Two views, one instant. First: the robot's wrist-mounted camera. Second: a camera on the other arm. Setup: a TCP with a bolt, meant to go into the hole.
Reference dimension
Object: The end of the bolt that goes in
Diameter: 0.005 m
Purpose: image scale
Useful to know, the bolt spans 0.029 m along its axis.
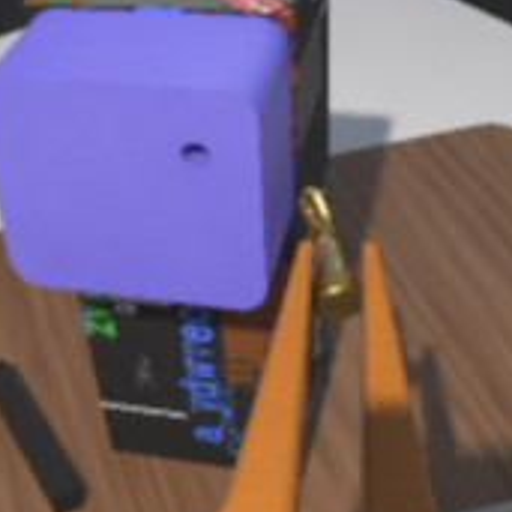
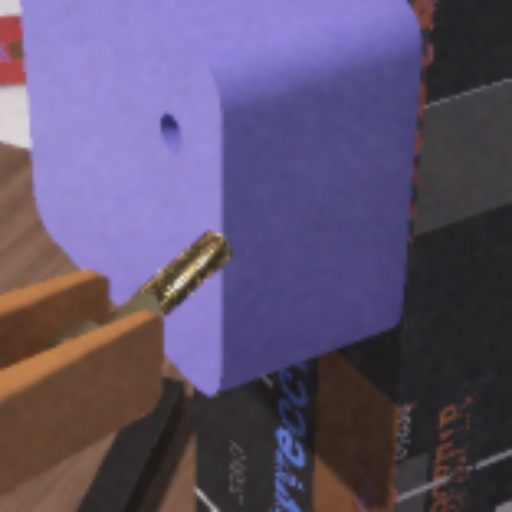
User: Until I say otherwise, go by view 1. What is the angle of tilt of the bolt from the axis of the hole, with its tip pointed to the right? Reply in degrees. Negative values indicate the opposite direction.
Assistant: -21
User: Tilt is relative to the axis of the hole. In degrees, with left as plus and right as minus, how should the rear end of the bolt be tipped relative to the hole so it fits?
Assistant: +21°
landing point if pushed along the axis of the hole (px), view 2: [268, 228]
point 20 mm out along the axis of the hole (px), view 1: [168, 213]
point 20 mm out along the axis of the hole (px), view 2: [45, 172]
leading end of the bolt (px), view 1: [312, 196]
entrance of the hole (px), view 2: [171, 134]
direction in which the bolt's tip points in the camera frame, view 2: [0.67, -0.56, 0.49]
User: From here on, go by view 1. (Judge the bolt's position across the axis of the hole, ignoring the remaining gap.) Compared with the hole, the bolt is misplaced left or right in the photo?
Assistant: Right
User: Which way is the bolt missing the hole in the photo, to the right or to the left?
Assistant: It's missing it to the right.
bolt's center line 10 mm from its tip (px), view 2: [169, 287]
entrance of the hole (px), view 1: [195, 155]
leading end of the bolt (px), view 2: [218, 245]
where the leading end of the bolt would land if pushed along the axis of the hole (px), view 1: [318, 174]
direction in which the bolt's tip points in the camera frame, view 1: [-0.14, -0.75, 0.65]
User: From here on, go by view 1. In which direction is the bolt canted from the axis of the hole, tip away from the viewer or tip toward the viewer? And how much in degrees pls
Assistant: 1° toward
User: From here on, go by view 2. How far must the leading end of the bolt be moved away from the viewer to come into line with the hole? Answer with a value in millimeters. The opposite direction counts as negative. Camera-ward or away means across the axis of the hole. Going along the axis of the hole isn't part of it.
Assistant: 19.7
